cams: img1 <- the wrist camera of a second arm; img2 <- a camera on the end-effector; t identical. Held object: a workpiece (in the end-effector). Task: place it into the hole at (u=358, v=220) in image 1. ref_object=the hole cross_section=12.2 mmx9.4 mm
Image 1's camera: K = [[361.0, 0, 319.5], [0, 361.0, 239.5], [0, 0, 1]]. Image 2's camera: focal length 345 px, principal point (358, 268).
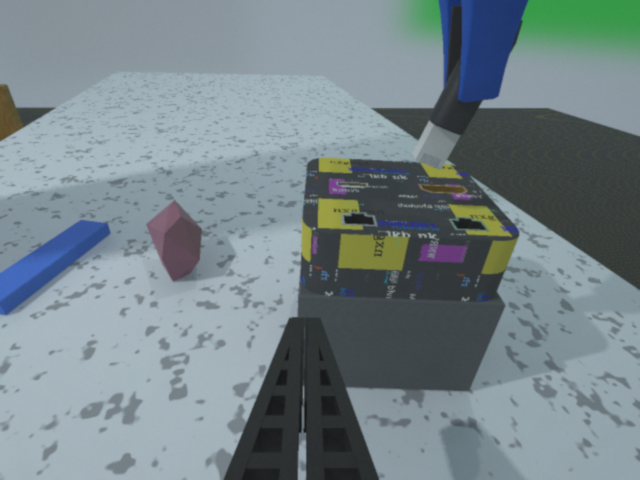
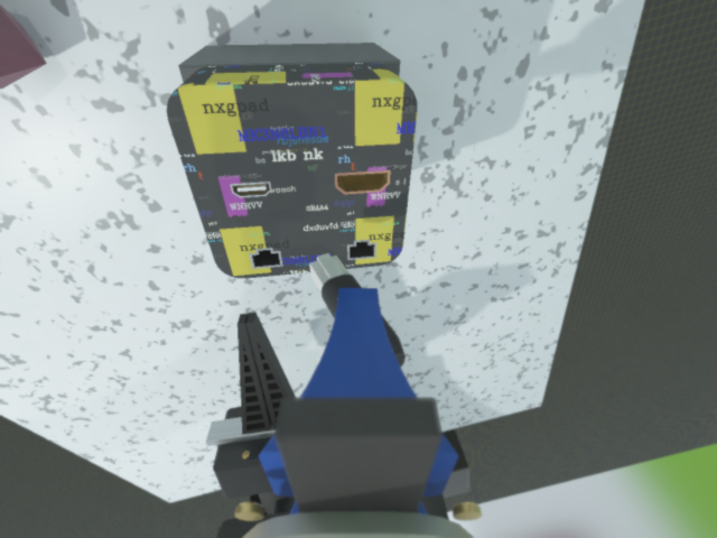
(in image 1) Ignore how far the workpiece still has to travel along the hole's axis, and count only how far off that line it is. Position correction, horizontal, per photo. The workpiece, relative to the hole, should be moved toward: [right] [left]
Left

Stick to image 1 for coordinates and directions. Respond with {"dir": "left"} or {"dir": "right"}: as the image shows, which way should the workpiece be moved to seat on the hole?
{"dir": "left"}

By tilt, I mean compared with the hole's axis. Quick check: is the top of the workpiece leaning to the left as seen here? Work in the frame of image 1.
No.

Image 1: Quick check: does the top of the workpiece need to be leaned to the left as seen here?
Yes.

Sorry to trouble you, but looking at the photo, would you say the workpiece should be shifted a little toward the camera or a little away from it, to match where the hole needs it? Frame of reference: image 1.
toward

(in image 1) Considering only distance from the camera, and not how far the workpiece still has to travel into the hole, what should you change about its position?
Move it closer to the camera

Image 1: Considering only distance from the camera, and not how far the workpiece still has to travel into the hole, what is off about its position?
It is too far from the camera
